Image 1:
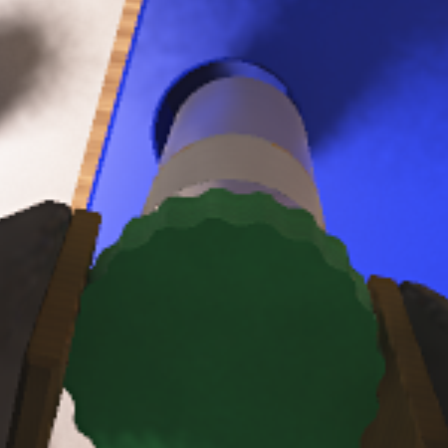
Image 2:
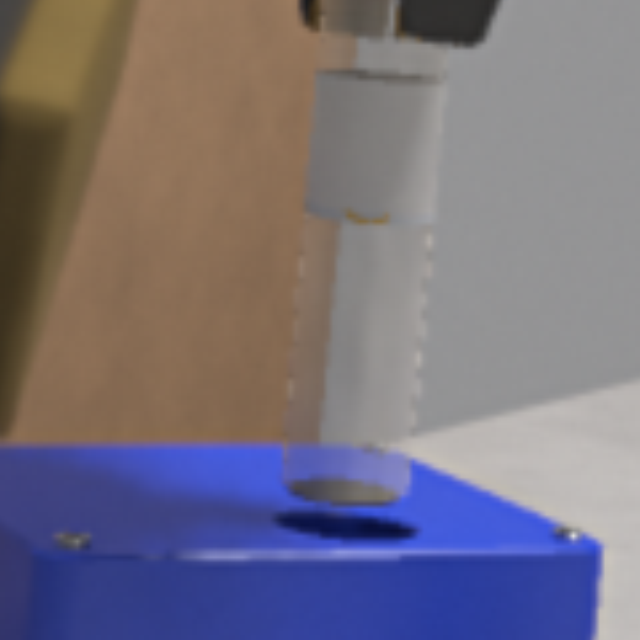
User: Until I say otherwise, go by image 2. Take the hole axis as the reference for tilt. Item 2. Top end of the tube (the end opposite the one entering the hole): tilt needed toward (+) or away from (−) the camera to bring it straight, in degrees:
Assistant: -3°

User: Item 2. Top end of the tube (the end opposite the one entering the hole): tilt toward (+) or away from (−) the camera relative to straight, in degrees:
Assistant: 3°

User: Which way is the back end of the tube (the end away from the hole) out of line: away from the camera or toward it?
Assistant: Toward it

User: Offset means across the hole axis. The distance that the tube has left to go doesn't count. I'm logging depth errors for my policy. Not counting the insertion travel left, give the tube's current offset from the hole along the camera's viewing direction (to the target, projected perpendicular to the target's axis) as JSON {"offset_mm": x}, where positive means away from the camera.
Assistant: {"offset_mm": 1.0}

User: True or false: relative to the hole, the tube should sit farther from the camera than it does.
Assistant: False

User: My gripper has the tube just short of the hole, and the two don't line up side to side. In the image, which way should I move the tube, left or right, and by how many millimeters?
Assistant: Right, 0.7 mm

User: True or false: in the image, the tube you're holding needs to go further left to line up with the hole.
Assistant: False
